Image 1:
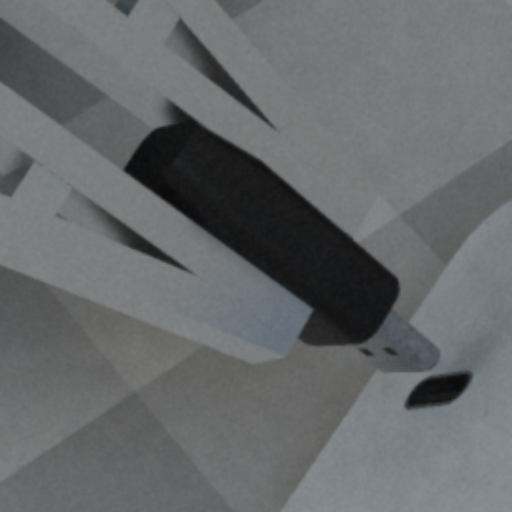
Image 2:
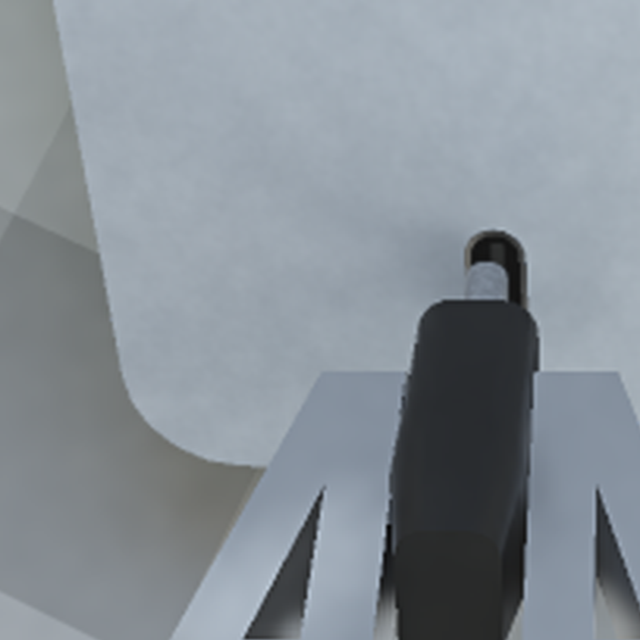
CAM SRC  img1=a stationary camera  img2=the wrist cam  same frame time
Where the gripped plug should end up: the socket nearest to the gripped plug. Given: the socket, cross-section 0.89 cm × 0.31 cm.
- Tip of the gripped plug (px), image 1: (412, 362)
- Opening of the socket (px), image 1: (438, 390)
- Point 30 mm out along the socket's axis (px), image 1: (185, 158)
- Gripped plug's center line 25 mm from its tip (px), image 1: (198, 183)
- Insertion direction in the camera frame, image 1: [0.64, 0.64, 0.44]
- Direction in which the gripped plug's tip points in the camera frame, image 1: [0.62, 0.58, 0.53]
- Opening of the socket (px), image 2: (497, 296)
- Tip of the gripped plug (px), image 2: (488, 320)
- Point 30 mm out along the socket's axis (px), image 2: (415, 605)
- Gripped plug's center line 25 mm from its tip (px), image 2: (455, 552)
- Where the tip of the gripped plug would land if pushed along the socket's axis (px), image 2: (497, 287)
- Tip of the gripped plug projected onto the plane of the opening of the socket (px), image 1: (442, 390)

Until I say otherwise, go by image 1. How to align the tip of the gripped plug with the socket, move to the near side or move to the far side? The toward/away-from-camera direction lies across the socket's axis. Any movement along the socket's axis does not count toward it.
Far side

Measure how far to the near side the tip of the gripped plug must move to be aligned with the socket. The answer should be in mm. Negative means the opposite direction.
-1

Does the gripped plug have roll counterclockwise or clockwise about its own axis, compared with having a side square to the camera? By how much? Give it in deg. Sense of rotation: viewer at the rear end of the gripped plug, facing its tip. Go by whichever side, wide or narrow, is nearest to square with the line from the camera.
Counterclockwise, 22°

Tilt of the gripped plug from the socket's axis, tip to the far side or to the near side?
Far side

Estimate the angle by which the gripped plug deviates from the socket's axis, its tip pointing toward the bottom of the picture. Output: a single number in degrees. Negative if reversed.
-2

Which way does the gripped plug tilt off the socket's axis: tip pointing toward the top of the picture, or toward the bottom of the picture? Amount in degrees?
Up, 2°

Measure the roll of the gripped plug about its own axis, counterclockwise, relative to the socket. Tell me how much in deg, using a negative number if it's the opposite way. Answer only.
-1
